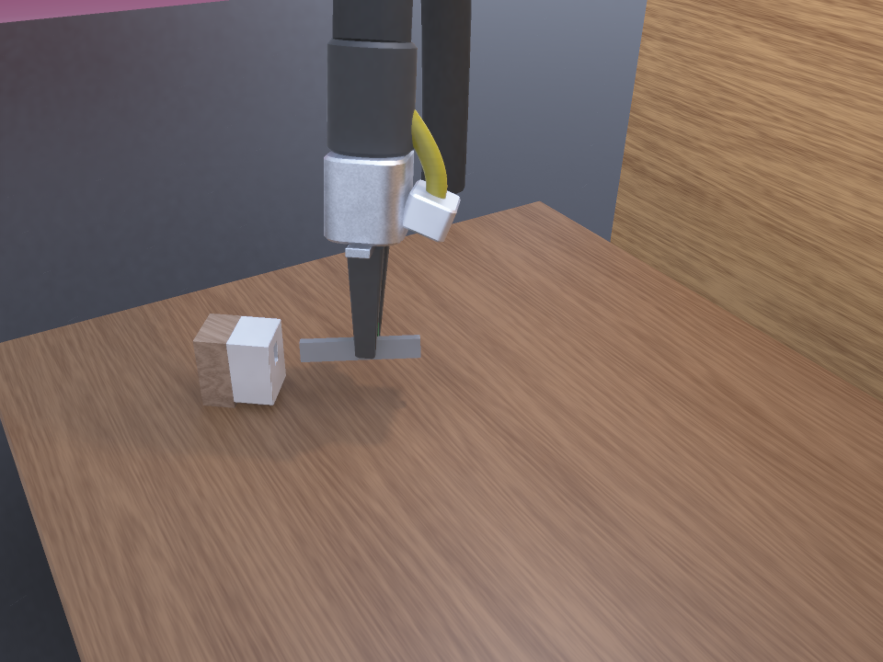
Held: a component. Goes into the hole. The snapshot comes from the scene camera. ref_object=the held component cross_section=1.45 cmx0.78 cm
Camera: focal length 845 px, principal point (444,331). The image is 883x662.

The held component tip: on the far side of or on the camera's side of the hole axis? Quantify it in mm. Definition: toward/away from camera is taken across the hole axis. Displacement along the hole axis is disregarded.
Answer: Can't tell exactly from this view: somewhere between 10.0 mm to the camera's side and 2.0 mm to the far side. A closer look or another angle would help.
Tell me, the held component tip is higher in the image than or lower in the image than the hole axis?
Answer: higher
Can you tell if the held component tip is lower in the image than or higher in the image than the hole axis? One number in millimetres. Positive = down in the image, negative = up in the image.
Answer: -3.0
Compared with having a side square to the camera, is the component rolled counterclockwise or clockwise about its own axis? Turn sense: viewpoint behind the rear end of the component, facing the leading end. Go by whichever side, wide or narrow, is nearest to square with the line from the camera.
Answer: counterclockwise
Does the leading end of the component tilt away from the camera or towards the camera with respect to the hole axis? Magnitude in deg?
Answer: 7° towards
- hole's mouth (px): (275,353)
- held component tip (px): (300,350)
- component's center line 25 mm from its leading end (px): (336,349)
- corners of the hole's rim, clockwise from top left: (276,341), (278,358), (275,364), (273,347)
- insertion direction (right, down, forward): [-1.00, -0.08, 0.06]
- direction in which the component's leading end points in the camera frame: [-1.00, 0.04, -0.07]
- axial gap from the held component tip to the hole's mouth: 17.7 mm
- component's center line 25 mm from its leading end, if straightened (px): (335,353)
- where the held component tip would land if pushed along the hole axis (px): (275,348)
